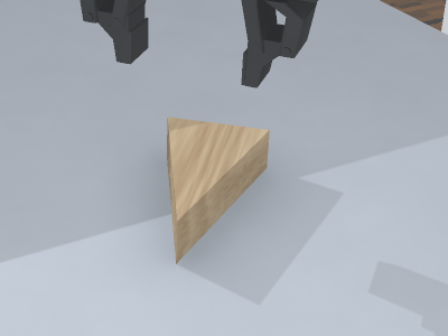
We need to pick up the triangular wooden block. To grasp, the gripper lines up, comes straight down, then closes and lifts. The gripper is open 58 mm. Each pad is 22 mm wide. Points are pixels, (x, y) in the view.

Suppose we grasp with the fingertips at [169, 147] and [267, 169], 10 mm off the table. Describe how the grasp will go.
A finger hits the triangular wooden block on the way in.
